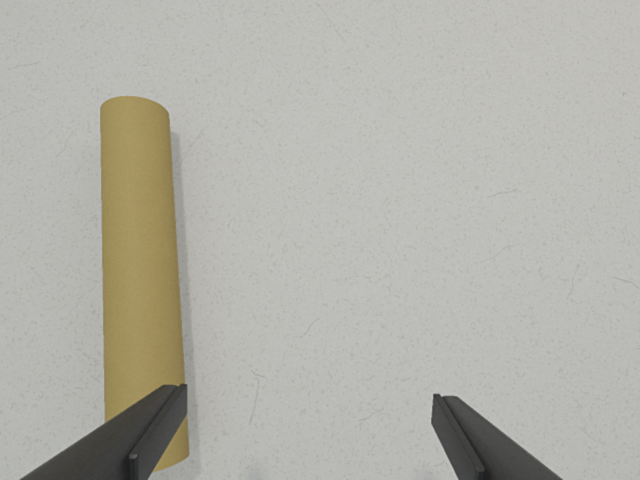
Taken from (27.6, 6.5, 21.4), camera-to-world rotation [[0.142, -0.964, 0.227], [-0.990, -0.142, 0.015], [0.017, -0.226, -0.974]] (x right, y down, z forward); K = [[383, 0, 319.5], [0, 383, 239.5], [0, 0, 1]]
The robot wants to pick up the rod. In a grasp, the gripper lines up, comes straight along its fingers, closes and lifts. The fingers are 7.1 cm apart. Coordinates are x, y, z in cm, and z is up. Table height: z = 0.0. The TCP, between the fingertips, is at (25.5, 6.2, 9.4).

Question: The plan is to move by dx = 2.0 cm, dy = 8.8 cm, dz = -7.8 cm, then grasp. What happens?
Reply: It's held firmly, and lifts cleanly.
